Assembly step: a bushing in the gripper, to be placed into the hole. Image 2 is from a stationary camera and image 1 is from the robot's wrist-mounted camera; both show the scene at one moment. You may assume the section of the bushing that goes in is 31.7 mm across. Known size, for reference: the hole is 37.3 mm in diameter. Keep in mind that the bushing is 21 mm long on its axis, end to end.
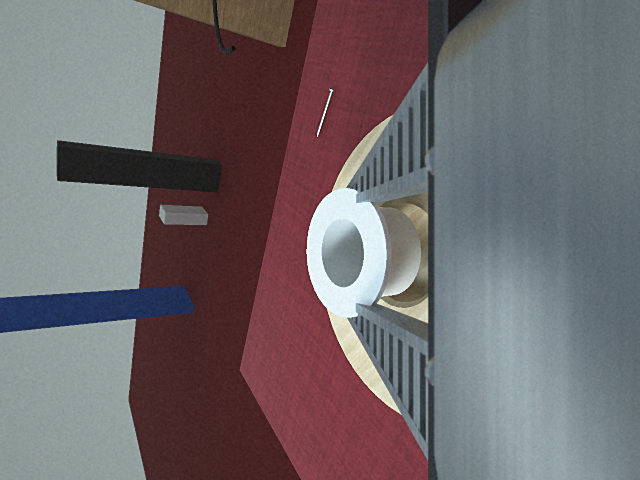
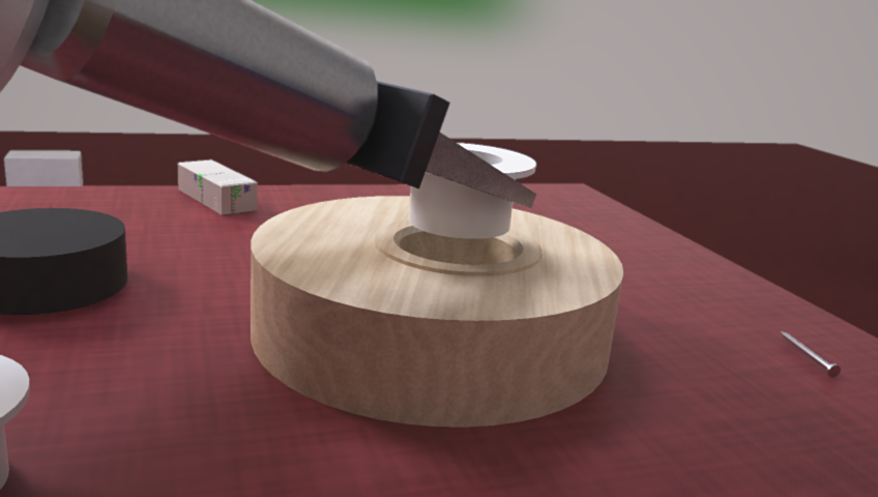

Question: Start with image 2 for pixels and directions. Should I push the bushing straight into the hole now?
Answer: Yes. It's lined up and straight, so guide it straight in.
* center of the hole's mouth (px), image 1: (397, 252)
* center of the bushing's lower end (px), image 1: (387, 251)
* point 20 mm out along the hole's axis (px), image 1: (357, 253)
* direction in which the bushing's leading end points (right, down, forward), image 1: [0.82, -0.01, 0.57]
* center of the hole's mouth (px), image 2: (458, 242)
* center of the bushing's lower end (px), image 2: (459, 222)
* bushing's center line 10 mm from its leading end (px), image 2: (462, 191)
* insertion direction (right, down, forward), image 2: [-0.08, 0.94, 0.32]
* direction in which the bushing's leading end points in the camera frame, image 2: [-0.08, 0.95, 0.31]
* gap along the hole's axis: 0.0067 m
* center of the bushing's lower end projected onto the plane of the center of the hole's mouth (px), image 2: (457, 243)
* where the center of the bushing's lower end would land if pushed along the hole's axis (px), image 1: (400, 251)
